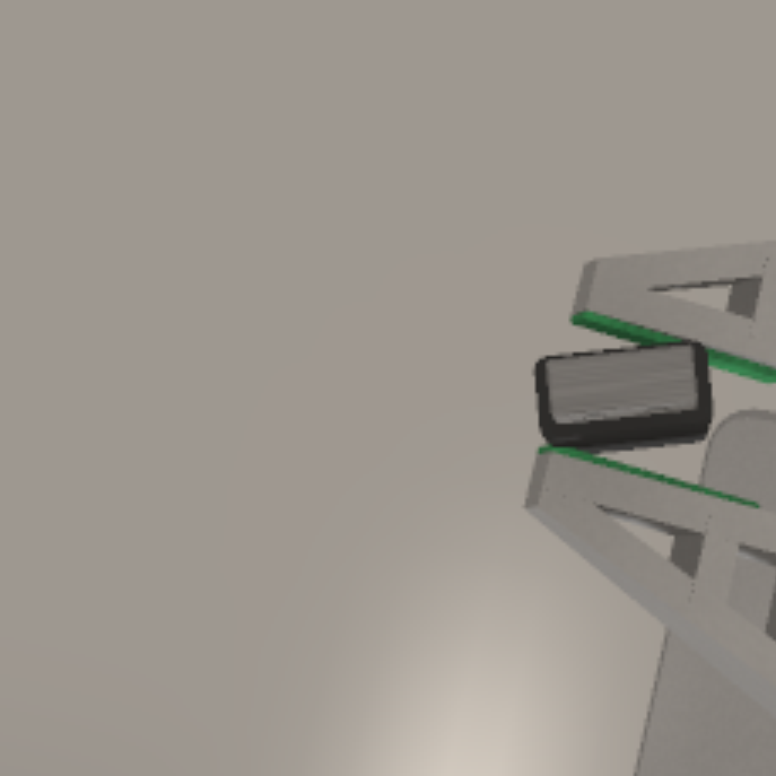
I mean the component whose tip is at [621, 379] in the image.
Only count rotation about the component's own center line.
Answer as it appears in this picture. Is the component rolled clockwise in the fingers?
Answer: no

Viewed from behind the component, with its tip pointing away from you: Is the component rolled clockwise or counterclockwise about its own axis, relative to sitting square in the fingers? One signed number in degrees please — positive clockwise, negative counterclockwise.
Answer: 20

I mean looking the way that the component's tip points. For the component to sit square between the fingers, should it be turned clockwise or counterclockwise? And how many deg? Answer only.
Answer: counterclockwise, 20°
